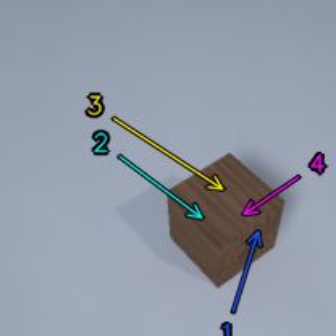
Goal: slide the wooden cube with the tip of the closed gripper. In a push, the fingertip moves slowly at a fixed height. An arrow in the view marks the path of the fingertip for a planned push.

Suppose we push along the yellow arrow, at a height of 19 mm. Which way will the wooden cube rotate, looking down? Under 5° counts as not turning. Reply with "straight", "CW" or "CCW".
CW
